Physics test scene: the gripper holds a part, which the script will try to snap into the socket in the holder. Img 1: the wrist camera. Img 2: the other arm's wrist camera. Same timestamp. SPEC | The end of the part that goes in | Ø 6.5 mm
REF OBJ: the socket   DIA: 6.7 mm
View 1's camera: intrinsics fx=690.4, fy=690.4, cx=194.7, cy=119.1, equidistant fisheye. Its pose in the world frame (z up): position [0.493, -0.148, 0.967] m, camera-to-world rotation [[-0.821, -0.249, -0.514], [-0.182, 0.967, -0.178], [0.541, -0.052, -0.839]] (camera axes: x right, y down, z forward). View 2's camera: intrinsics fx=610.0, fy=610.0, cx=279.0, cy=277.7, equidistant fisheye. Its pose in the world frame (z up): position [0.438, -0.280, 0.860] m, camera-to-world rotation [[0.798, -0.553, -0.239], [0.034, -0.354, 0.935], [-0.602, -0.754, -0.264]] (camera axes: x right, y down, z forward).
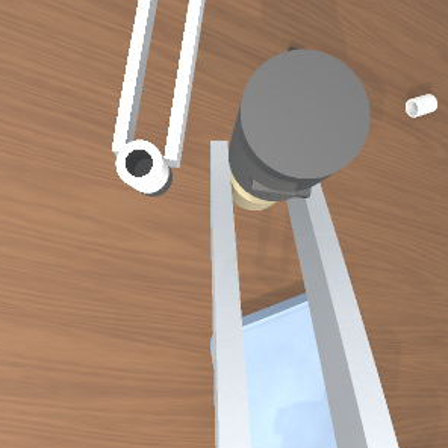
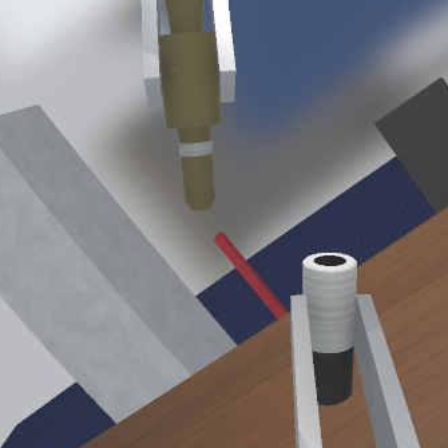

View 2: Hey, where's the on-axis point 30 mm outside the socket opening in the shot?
(331, 111)
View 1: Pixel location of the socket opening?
(138, 163)
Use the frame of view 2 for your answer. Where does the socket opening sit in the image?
(330, 260)
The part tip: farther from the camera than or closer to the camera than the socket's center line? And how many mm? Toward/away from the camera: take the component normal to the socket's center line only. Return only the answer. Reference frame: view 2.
Farther, 4.2 mm
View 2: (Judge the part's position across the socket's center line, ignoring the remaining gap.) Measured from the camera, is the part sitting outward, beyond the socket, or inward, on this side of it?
Outward
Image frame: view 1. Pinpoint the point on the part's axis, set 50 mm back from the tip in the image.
(272, 158)
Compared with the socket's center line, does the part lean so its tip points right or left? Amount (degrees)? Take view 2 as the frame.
Right, 2 deg
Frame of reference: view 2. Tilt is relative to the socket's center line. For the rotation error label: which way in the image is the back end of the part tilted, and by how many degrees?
Left, 2°
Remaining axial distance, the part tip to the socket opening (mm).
10.5 mm
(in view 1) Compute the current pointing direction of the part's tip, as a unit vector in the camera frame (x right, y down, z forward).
[0.01, 0.19, 0.98]
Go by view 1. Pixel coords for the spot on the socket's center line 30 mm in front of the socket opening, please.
(118, 143)
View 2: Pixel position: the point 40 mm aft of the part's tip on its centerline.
(184, 8)
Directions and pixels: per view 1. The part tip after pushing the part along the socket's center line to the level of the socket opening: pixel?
(247, 193)
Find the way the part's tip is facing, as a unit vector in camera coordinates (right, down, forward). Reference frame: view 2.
[0.05, 0.93, 0.36]
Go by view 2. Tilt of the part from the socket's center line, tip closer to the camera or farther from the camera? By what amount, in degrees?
0 deg
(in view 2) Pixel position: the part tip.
(201, 207)
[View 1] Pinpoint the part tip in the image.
(248, 189)
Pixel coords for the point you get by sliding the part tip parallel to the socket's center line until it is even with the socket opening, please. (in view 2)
(203, 256)
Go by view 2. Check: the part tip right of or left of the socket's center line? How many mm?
Left, 25.8 mm
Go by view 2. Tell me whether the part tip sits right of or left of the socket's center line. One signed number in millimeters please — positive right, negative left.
-25.8
